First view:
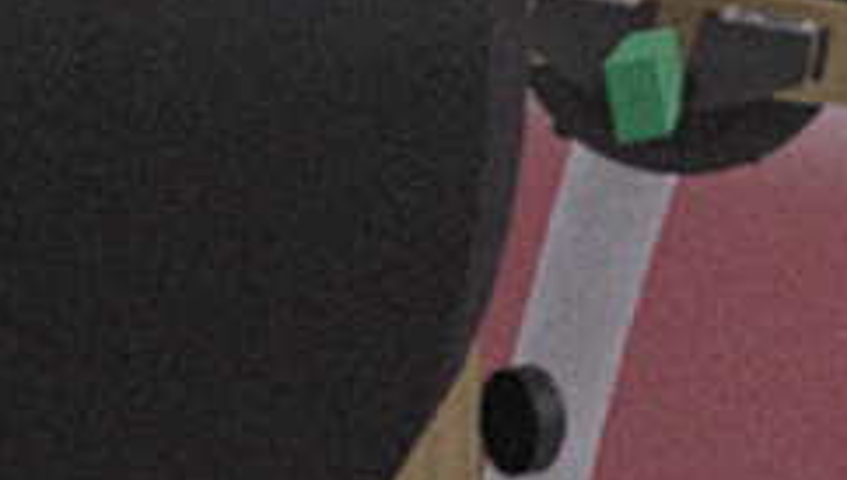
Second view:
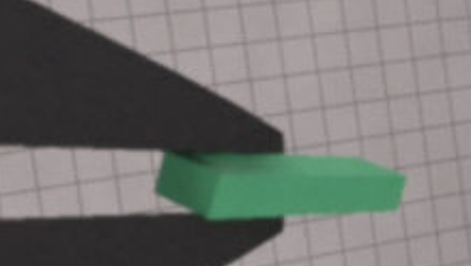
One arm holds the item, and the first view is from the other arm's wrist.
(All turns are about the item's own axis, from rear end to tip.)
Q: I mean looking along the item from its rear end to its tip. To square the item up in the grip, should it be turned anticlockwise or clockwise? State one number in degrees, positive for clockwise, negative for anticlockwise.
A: -19
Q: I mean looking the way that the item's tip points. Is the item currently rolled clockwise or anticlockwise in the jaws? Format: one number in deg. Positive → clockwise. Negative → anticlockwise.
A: +19
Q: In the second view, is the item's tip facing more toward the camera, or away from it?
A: Away
